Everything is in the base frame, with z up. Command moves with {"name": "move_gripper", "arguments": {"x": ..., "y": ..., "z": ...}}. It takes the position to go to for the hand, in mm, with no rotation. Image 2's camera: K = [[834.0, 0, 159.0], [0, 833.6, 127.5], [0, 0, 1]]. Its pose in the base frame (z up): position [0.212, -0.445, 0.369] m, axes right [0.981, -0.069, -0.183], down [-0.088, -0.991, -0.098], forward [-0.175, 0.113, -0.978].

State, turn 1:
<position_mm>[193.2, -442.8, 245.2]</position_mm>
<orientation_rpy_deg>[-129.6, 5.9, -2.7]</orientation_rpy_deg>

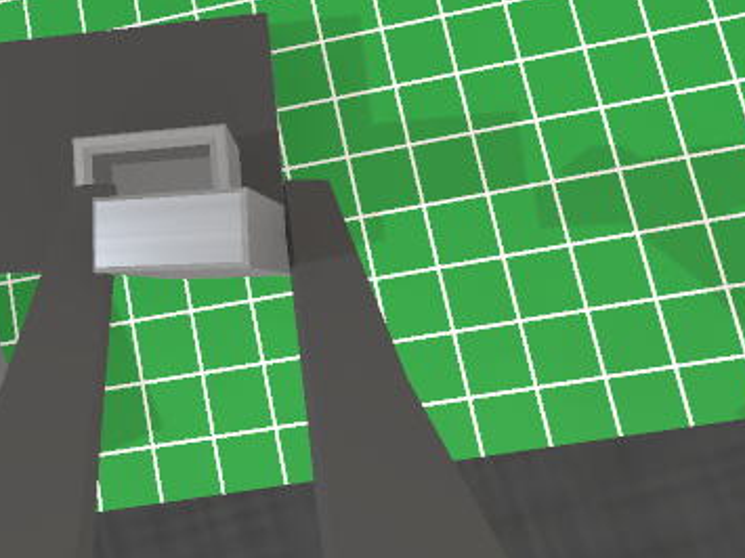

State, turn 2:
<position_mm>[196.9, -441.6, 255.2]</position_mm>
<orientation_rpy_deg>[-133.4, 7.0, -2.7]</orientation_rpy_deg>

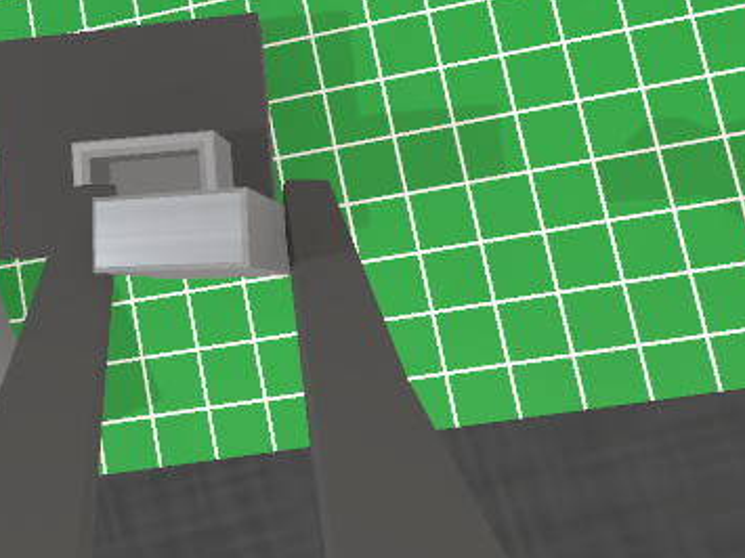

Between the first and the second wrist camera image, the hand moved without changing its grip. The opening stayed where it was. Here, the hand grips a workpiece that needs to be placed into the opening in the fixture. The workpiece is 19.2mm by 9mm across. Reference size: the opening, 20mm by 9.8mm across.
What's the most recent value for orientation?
[-133.4, 7.0, -2.7]
